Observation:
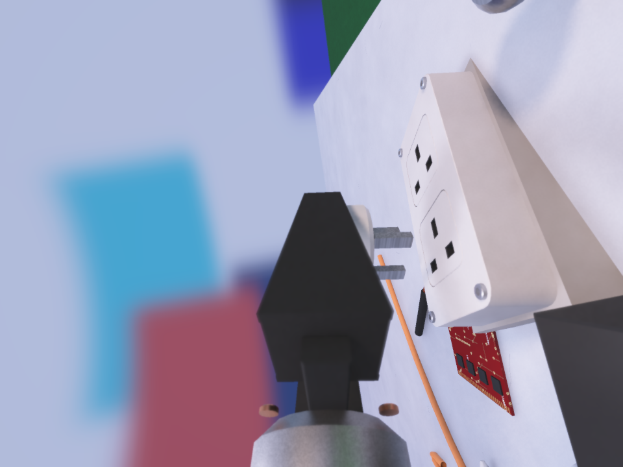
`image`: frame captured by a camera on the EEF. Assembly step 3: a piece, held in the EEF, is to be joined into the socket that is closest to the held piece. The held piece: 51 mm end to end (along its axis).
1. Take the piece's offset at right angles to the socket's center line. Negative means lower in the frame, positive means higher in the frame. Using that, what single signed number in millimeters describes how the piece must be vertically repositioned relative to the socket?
+0.8 mm
